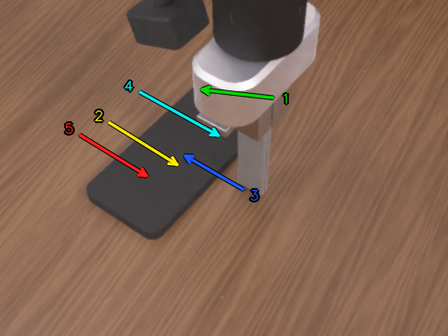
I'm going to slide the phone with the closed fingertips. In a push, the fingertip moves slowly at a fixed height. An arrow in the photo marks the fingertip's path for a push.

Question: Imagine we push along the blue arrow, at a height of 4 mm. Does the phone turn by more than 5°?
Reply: No.
